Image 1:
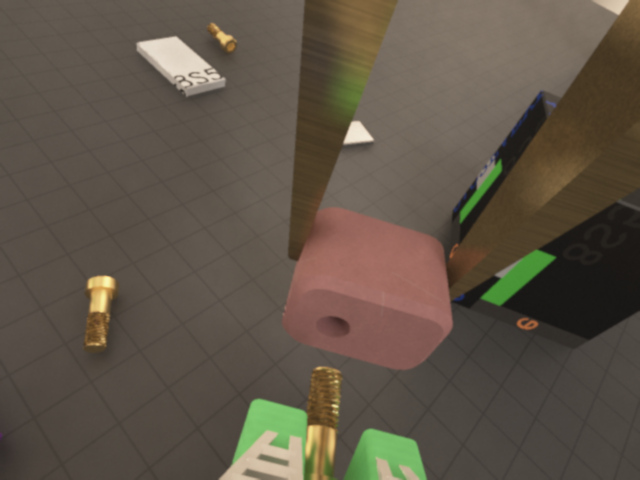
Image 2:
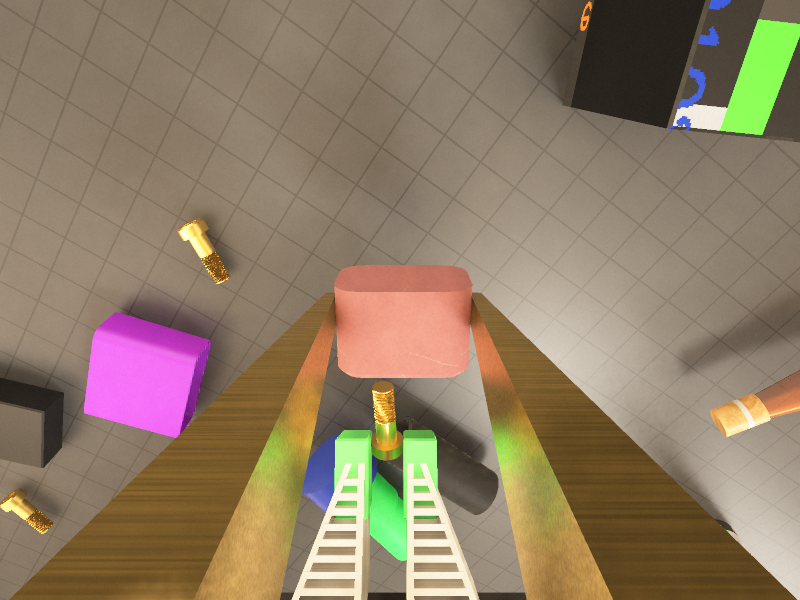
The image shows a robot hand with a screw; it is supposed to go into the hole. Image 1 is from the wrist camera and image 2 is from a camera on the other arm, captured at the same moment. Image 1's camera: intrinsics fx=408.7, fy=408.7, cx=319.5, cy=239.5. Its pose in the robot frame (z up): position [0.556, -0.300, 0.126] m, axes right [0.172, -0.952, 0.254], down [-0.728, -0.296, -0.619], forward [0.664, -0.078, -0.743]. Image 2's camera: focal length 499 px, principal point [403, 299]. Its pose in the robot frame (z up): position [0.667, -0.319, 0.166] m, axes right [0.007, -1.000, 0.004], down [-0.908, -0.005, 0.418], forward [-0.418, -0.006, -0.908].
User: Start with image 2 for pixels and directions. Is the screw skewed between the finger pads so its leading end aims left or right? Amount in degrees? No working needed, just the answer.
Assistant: Left, 3 degrees
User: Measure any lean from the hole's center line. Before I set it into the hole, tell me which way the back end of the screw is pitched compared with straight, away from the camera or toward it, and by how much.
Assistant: Away from the camera by 5°
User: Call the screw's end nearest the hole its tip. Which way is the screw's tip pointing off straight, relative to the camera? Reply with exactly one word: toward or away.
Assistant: toward
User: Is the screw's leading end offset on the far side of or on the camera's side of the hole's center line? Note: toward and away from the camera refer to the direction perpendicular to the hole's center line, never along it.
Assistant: Far side
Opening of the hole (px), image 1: [333, 327]
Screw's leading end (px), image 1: [326, 373]
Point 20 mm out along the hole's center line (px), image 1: [319, 426]
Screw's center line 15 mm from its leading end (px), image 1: [317, 460]
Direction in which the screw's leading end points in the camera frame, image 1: [0.11, -0.74, 0.67]
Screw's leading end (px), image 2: [382, 386]
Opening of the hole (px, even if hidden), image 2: [380, 358]
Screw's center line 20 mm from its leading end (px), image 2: [387, 445]
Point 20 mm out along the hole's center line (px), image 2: [381, 424]
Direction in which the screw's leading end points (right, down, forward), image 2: [-0.05, -0.91, -0.41]
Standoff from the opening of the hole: 9 mm
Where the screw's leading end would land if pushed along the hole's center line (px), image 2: [382, 355]
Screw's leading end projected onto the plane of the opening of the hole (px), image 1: [332, 332]
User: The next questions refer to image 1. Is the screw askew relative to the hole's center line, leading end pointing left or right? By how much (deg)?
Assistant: Left, 2 degrees
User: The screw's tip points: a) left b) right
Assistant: a
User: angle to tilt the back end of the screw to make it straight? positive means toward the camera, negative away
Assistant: +6°
